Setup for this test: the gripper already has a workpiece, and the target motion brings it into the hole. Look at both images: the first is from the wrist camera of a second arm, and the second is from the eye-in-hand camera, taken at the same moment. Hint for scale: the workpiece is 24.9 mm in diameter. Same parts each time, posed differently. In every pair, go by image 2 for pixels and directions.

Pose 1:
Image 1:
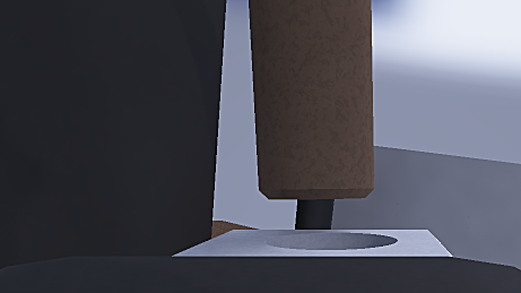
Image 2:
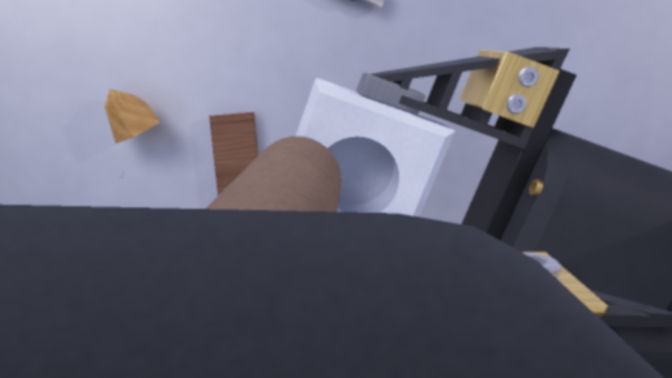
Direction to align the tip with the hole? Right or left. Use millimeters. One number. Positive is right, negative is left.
16.8
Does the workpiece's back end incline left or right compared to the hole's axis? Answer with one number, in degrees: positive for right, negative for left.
-3
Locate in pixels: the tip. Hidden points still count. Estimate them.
(298, 178)
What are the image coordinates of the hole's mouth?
(356, 178)
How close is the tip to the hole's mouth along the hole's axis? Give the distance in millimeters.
6.9 mm

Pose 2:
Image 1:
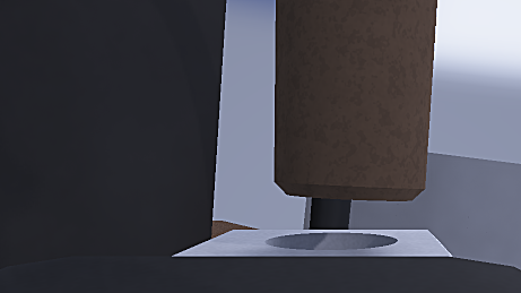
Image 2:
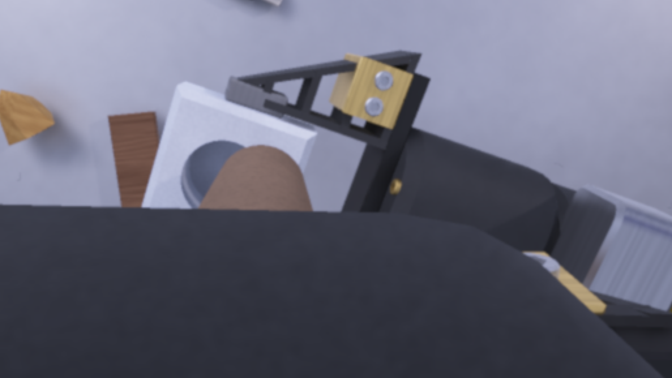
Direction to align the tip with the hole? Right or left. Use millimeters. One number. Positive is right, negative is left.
-11.6
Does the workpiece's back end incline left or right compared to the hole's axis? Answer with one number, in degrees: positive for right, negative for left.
0
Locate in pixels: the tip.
(261, 187)
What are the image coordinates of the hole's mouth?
(223, 182)
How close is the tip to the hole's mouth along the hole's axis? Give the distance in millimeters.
8.7 mm

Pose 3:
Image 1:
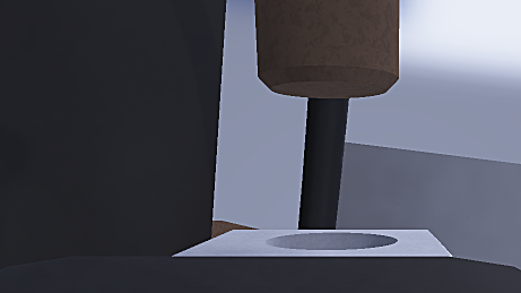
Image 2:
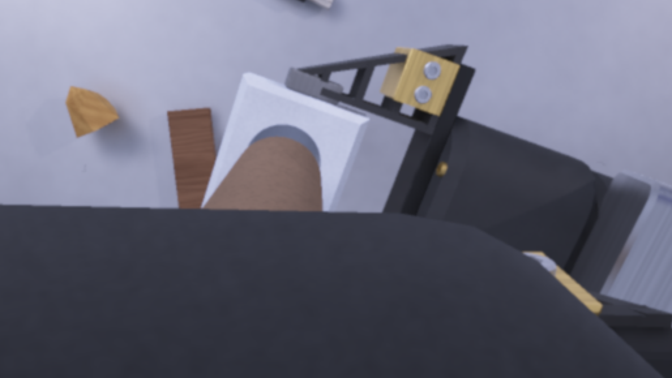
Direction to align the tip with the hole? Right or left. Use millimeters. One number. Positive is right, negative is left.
0.0
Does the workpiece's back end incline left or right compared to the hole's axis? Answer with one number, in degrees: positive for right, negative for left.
0
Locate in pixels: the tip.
(277, 179)
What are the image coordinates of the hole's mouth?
(282, 162)
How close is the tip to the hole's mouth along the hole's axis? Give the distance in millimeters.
27.0 mm

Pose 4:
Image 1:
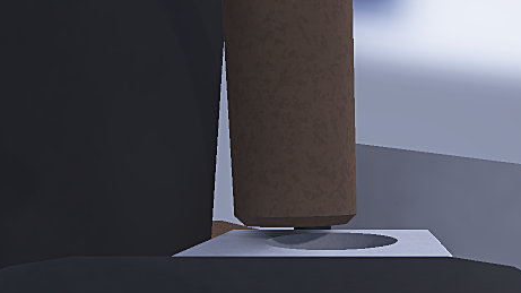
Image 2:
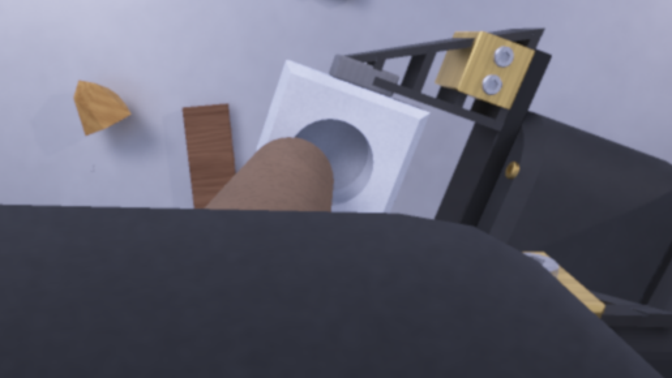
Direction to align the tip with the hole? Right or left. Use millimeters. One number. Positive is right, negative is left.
11.2
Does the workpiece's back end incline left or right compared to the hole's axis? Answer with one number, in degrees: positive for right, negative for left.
-3
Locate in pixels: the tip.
(290, 179)
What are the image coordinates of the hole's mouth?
(329, 162)
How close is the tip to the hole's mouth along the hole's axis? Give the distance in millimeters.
2.1 mm

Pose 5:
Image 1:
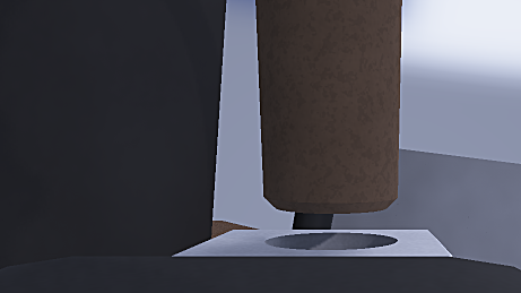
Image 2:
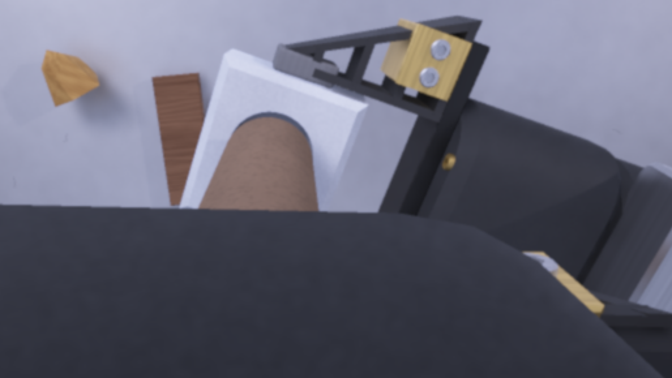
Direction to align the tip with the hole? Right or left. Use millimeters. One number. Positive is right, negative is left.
0.1
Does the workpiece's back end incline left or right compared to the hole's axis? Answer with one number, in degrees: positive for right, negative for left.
2
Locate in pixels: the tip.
(268, 159)
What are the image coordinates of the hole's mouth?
(270, 154)
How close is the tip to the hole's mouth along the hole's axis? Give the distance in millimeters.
6.2 mm

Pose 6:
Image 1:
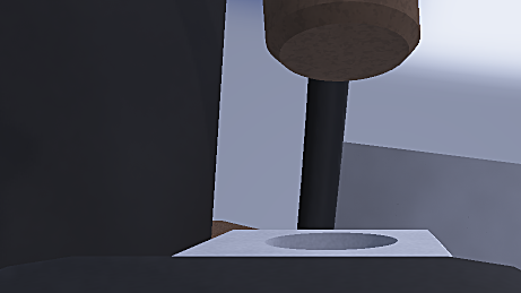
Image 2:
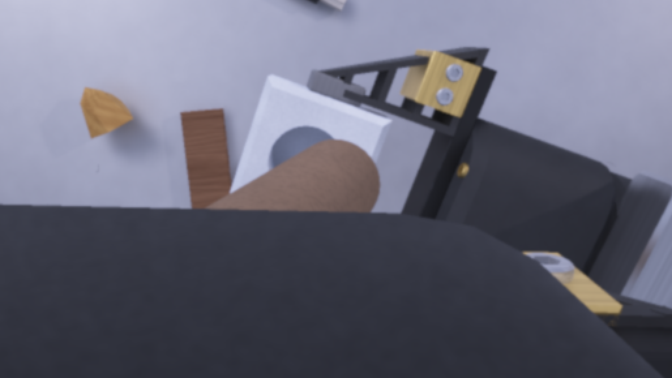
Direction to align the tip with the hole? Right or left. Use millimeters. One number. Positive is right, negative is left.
-9.2
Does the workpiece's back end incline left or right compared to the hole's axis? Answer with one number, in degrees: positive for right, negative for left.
-13
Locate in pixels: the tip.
(337, 182)
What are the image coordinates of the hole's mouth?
(305, 163)
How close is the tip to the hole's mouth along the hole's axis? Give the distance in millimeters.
31.1 mm
